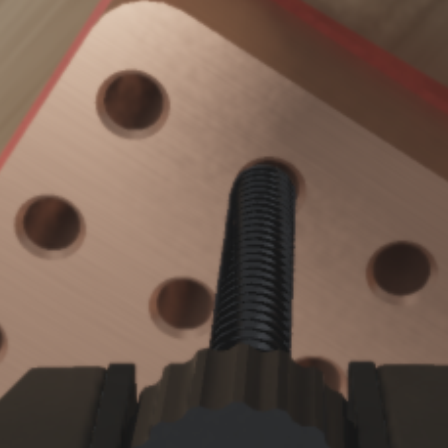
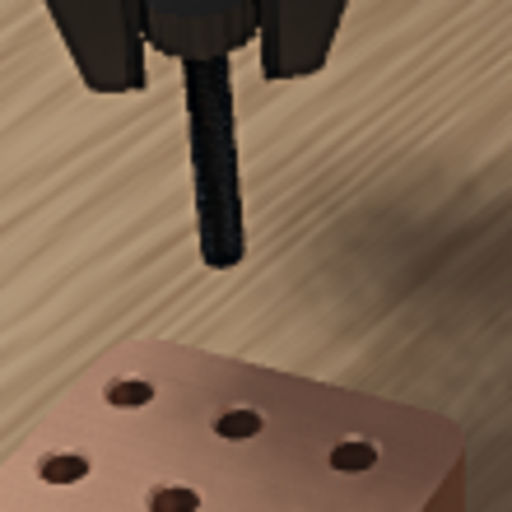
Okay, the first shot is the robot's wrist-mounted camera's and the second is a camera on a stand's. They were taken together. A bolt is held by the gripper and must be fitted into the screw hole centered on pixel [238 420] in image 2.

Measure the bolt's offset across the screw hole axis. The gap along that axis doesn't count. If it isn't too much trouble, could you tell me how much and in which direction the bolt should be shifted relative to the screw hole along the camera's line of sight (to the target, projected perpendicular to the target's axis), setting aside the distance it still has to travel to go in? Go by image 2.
12.2 mm toward the camera
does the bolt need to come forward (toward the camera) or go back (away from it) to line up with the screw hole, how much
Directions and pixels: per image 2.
forward, 12.2 mm
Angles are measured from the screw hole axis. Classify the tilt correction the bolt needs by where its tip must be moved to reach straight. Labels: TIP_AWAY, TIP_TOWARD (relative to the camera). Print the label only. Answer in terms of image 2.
TIP_TOWARD
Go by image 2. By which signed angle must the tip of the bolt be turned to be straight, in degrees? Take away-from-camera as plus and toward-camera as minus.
-3°
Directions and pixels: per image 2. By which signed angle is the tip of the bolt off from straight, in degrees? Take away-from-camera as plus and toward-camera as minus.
+3°
